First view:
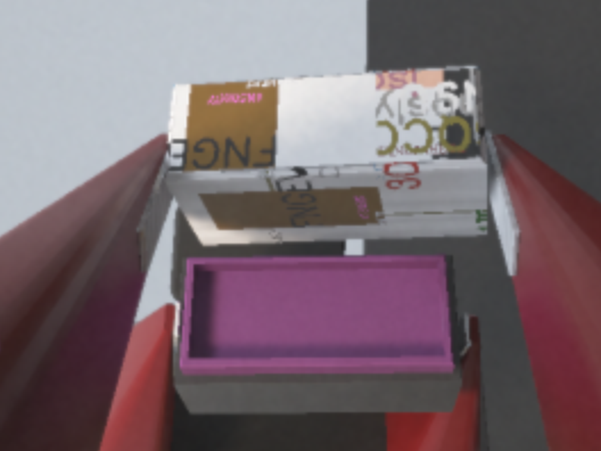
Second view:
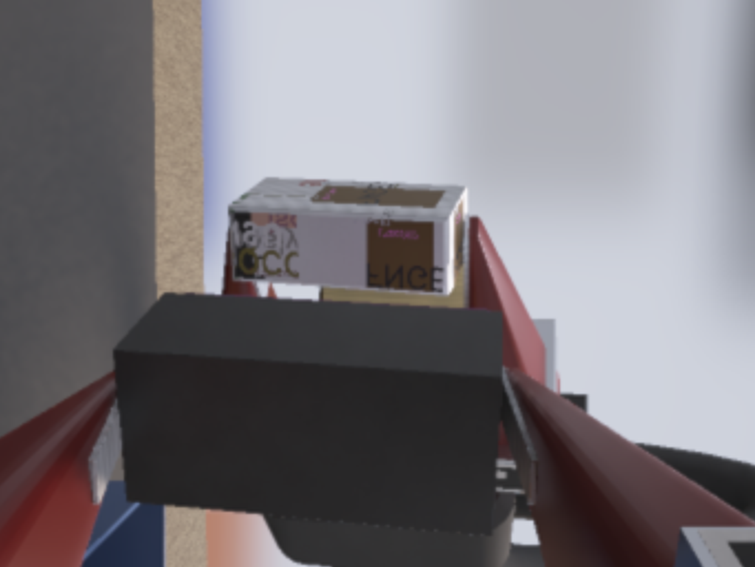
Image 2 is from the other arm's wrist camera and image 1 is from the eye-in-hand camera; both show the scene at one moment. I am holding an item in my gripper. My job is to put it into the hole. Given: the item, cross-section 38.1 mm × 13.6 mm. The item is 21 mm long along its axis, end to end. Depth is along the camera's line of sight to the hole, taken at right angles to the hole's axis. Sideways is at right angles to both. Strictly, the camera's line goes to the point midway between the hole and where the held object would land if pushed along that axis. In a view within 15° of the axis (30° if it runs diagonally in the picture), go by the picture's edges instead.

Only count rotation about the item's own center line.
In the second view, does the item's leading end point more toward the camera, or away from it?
toward
